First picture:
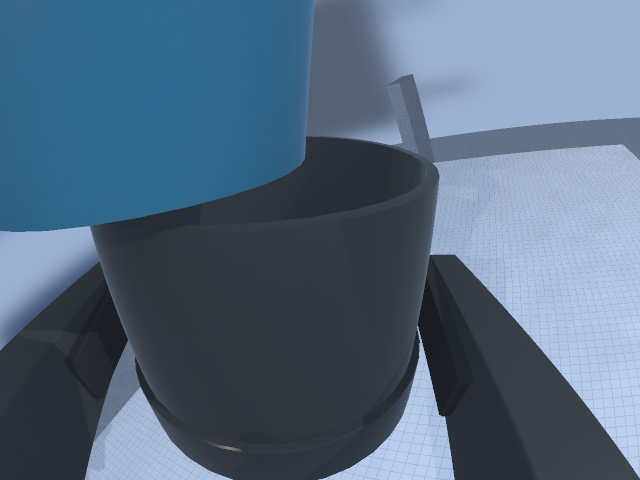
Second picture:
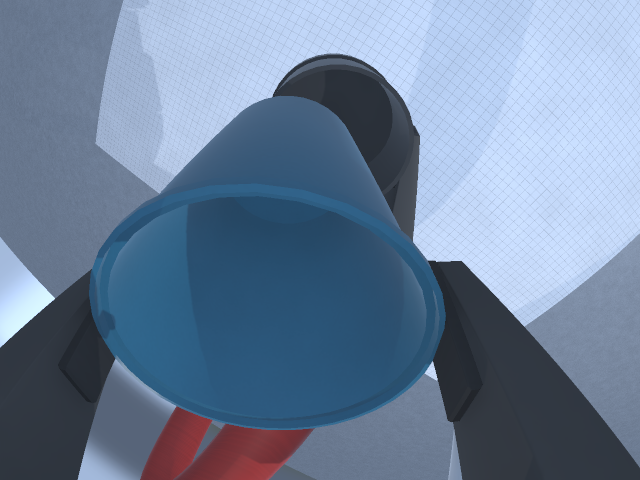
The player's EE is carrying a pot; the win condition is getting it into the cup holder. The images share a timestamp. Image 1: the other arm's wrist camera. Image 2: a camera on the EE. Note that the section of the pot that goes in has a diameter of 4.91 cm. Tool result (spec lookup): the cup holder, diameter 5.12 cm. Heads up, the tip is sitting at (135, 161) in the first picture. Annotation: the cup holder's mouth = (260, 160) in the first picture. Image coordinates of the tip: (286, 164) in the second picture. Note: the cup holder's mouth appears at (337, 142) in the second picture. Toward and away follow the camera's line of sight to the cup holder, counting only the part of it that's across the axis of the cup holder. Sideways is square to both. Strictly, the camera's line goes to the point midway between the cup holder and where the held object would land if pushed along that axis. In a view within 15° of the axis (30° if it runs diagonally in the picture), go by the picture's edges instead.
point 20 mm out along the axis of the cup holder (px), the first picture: (254, 34)
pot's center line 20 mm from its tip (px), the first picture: (128, 23)
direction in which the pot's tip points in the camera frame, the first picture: [-0.03, 0.90, 0.43]
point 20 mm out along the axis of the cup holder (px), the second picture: (340, 162)
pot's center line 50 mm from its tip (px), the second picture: (274, 246)
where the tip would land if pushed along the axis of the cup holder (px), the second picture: (287, 161)
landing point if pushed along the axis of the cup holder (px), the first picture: (138, 181)
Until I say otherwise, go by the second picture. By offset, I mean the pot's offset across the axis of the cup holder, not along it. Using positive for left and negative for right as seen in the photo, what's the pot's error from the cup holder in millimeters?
+17 mm
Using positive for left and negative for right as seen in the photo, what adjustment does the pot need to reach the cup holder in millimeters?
-17 mm
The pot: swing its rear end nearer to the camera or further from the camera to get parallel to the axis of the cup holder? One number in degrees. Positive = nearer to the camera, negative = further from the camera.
0
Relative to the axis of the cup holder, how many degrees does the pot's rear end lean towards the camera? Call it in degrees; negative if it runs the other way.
0
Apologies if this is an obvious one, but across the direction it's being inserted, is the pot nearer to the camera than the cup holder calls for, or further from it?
further
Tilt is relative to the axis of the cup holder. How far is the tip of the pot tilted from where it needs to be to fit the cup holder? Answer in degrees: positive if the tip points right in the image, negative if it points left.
-2°
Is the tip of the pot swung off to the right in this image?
No.
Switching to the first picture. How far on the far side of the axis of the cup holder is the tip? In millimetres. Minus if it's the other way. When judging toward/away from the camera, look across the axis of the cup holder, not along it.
-2
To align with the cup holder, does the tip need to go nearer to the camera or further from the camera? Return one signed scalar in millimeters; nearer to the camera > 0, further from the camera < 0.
-2
